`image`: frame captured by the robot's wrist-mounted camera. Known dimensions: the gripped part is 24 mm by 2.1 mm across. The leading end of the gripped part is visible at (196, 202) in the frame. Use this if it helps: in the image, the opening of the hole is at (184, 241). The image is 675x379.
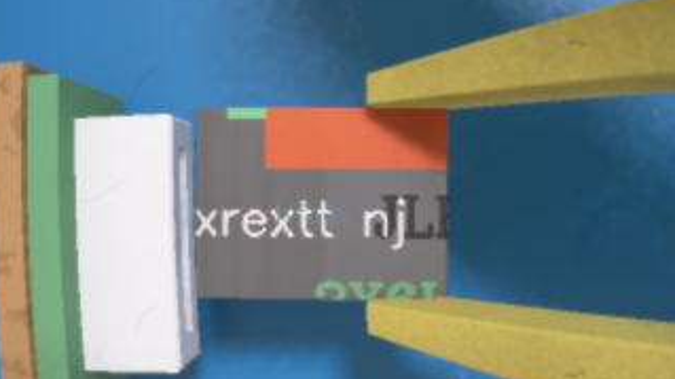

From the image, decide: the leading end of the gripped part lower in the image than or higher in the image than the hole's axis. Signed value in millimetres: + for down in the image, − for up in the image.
-5
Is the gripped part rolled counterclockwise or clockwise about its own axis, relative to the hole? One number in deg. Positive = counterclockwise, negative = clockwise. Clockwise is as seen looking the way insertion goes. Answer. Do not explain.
1
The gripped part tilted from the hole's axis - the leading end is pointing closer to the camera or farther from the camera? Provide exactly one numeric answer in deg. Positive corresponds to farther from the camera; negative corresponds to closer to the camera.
0
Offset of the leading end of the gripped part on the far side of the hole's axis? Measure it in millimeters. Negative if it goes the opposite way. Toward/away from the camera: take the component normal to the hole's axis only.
-8
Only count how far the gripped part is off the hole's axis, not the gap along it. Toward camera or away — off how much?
8 mm toward the camera.
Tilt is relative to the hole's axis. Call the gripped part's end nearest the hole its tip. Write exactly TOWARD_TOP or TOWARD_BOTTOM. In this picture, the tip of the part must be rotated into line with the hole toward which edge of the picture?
TOWARD_BOTTOM
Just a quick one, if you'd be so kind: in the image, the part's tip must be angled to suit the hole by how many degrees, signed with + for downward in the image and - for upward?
+2°
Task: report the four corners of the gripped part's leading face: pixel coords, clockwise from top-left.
(195, 108), (199, 109), (199, 294), (195, 297)
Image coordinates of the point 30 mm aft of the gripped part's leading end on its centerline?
(431, 203)
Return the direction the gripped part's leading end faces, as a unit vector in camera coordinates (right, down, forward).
[-1.00, 0.00, -0.04]
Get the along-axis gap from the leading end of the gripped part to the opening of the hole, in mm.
4 mm
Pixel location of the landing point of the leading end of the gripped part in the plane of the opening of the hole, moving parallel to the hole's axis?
(168, 203)
